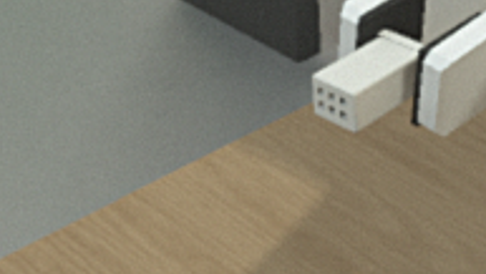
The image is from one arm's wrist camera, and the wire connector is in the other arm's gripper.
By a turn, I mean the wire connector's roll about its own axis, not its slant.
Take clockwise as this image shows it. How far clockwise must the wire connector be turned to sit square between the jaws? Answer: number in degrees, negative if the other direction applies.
+8

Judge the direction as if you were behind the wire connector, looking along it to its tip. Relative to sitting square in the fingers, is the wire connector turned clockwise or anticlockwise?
Clockwise
